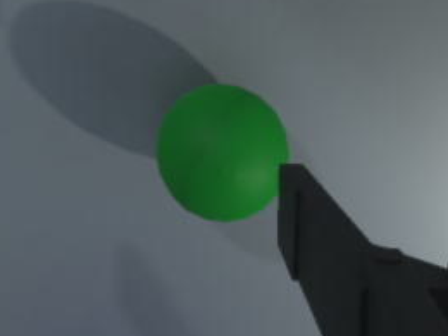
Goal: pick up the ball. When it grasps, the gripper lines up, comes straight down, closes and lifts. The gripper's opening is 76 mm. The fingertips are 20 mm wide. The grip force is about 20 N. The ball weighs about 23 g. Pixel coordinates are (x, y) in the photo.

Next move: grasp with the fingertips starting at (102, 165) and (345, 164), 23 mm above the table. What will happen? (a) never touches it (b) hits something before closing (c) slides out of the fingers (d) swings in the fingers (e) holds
e
